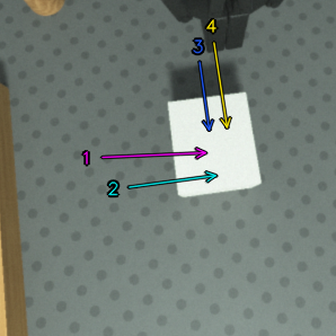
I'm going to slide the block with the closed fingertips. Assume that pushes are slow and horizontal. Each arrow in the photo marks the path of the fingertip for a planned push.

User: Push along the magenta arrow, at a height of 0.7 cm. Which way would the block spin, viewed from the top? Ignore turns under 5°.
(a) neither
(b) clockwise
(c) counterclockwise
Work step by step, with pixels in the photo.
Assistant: The push goes from [102, 157] to [205, 152].
In the photo, it goes mostly right.
The center of mass is at [212, 147].
The push's line passes through the center of mass.
Pushing right, through the center of mass, slides it with almost no turn.
Answer: a
